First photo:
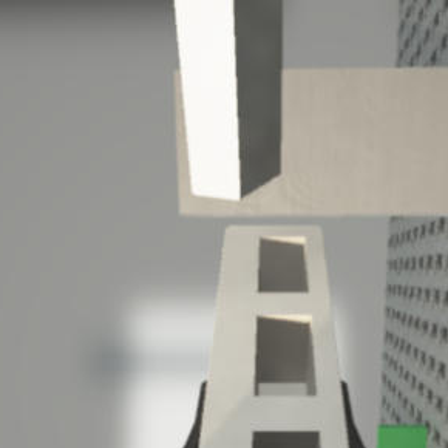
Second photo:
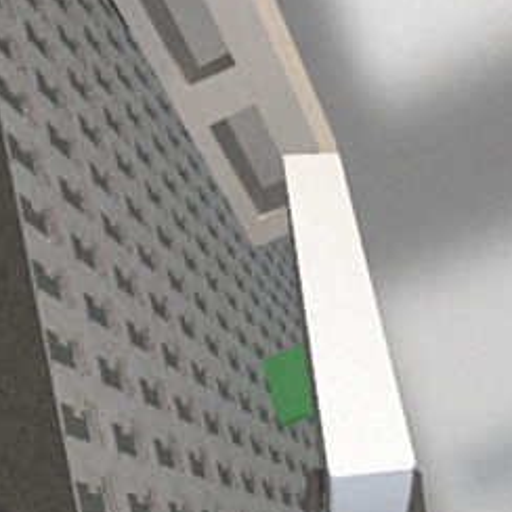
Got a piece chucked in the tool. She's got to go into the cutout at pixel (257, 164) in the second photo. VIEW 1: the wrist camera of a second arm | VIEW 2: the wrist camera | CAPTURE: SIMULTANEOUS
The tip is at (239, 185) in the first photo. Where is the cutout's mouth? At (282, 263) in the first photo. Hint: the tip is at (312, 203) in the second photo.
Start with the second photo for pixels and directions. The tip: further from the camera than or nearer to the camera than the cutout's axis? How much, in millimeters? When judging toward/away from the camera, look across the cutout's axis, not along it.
further, 3 mm
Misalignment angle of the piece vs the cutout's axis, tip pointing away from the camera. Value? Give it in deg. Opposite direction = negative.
-10
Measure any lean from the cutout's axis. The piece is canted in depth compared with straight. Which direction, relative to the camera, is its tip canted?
Toward the camera
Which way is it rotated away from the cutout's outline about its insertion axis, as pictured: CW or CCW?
CW
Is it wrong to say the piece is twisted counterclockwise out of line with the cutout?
Yes
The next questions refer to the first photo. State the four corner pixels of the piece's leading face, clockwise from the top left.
(196, 194), (240, 171), (278, 176), (238, 200)
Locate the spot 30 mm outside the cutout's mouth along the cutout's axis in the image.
(284, 178)
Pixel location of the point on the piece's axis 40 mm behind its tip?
(234, 36)
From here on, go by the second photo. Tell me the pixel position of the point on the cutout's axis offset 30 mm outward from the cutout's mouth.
(252, 197)
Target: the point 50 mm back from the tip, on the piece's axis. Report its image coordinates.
(331, 305)
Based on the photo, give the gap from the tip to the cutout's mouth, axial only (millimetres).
22 mm
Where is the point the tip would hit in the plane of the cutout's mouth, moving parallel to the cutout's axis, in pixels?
(311, 179)
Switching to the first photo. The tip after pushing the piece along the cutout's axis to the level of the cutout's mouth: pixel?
(242, 244)
